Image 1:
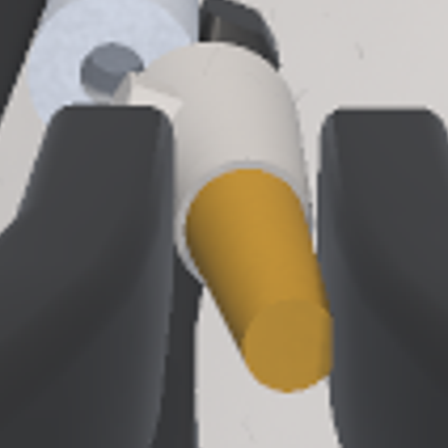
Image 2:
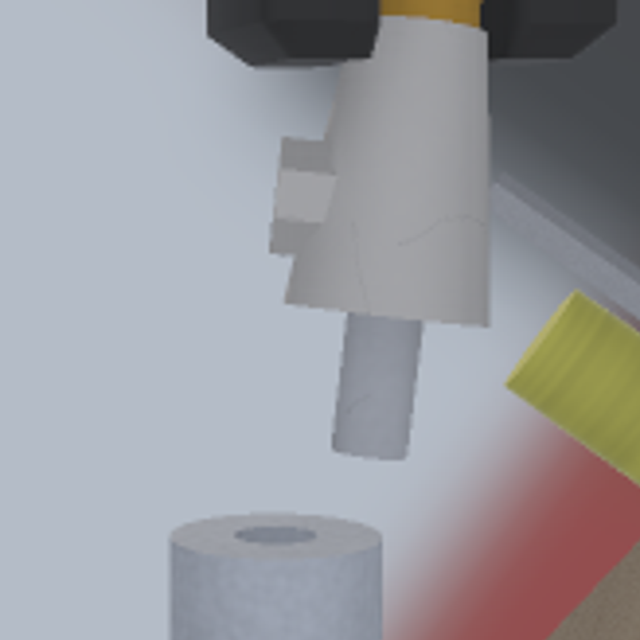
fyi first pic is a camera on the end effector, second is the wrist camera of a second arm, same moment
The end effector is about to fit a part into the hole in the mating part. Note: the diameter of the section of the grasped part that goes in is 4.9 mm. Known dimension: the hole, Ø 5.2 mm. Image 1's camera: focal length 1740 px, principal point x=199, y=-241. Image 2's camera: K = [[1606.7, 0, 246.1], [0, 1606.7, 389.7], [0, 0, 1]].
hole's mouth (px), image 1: x=112, y=75
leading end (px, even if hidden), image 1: x=192, y=94
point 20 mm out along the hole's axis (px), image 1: x=97, y=164
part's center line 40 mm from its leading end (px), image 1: x=281, y=320
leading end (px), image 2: x=368, y=454
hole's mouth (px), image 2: x=276, y=535
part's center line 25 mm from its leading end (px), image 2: x=416, y=59
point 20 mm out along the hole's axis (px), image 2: x=277, y=214
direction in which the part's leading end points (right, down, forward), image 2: [-0.11, 0.99, 0.08]
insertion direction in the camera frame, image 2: [0.00, 0.99, 0.13]
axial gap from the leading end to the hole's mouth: 5 mm
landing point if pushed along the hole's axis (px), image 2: x=367, y=528
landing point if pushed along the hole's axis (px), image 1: x=193, y=75
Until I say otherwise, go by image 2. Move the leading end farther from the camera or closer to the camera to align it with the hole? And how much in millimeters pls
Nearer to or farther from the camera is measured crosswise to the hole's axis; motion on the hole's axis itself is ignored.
closer, 2 mm
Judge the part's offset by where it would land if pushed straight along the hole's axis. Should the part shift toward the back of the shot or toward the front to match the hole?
Toward the front
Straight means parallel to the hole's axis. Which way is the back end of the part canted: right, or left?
It's canted right.
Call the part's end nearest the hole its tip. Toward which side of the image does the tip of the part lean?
Left
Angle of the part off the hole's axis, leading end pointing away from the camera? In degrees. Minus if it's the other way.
-3
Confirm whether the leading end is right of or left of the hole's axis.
right
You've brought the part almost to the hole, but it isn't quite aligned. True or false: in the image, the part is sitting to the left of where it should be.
False
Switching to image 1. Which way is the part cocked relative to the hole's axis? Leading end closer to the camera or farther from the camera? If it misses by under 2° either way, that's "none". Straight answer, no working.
none
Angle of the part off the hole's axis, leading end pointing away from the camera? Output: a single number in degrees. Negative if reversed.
1
